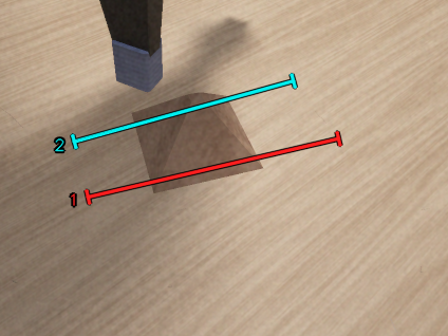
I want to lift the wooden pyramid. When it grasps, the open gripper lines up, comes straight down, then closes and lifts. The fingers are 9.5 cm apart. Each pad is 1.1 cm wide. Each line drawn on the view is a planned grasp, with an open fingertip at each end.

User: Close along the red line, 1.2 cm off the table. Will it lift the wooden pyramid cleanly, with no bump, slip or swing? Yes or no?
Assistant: No
